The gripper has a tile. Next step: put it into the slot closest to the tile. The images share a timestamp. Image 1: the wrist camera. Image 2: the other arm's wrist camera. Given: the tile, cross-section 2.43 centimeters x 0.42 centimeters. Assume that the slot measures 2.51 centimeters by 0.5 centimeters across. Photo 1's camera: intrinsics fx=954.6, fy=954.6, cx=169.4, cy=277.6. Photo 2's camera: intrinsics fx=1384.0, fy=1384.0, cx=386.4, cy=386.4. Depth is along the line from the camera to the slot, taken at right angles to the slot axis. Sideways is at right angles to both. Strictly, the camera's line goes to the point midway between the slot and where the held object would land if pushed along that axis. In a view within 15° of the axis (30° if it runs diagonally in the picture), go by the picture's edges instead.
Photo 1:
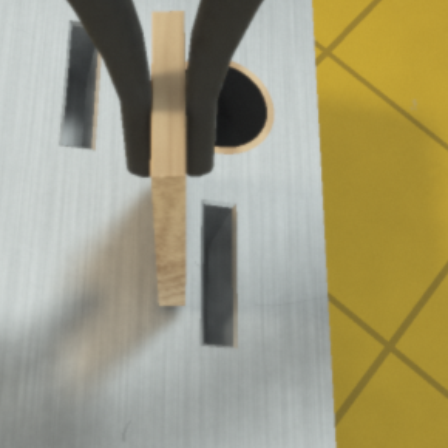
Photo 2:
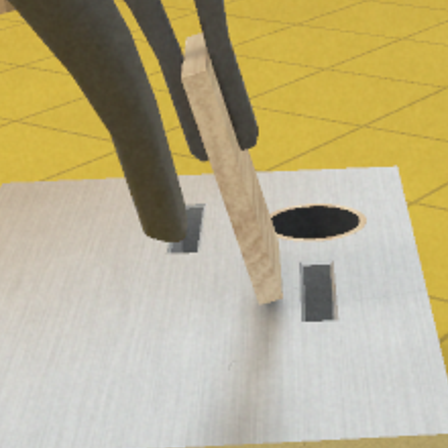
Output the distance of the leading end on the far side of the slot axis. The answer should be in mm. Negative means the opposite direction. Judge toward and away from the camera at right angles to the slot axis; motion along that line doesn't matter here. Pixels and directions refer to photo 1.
0.4
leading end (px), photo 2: (269, 273)
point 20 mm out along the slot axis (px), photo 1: (256, 214)
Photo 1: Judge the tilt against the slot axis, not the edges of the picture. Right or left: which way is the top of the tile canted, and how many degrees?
Left, 12 degrees
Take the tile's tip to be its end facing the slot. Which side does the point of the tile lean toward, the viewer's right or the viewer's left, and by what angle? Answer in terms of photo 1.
The viewer's right, 12°
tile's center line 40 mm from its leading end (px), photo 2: (196, 55)
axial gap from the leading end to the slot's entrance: 1.5 mm
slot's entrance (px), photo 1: (219, 271)
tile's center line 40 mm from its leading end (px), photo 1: (168, 91)
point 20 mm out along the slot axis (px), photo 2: (312, 179)
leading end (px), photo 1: (172, 236)
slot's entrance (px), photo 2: (318, 289)
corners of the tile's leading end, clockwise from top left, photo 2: (257, 250), (279, 243), (283, 298), (259, 305)
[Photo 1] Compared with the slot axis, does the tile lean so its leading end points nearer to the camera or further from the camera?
further
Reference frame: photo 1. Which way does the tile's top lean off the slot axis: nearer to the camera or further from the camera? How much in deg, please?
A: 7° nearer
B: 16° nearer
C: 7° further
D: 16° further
A
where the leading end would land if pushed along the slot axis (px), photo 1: (169, 240)
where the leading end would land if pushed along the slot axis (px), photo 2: (270, 281)
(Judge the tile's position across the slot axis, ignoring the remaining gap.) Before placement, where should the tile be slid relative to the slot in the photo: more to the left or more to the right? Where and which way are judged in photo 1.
It should be slid more to the right.
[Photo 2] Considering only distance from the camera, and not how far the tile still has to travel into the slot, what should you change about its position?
Move it closer to the camera
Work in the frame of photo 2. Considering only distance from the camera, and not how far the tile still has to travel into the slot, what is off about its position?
It is too far from the camera
